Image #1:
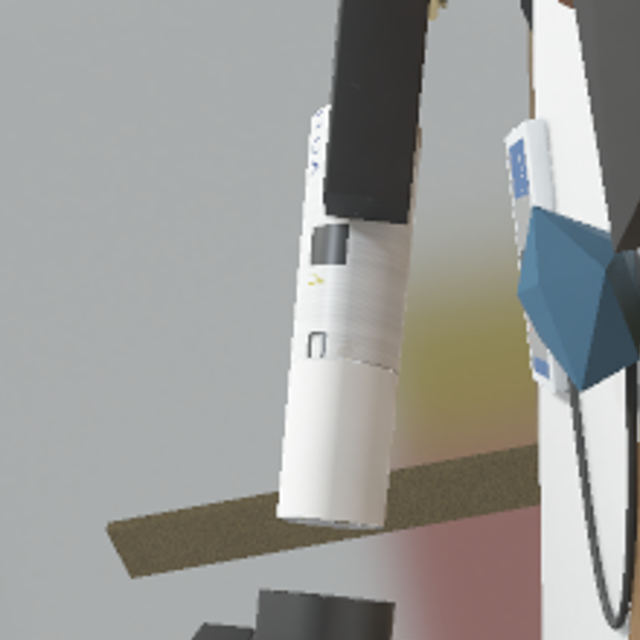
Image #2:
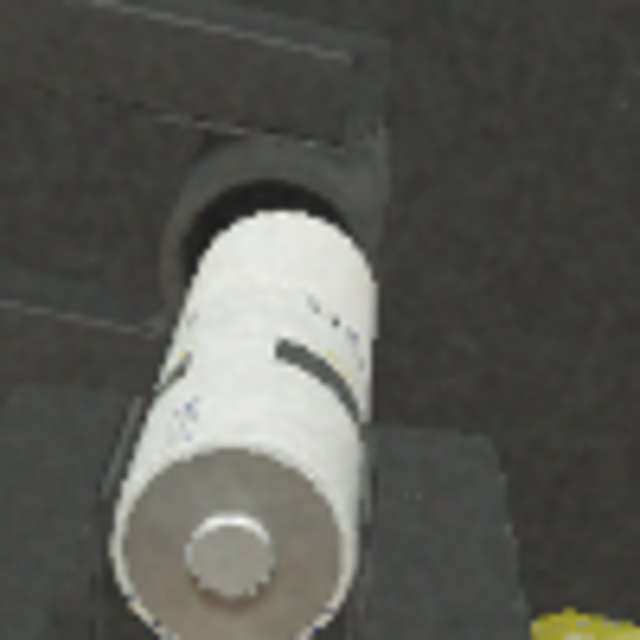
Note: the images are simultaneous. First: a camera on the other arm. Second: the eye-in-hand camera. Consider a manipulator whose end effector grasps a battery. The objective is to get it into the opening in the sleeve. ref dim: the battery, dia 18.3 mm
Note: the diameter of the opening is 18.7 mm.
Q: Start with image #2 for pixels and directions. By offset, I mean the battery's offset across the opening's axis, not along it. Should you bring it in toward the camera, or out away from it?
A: Out away from it
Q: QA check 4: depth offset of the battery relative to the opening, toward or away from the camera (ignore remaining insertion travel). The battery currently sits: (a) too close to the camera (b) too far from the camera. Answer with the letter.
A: a
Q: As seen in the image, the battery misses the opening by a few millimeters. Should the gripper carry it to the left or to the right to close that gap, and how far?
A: To the left, 2.1 mm
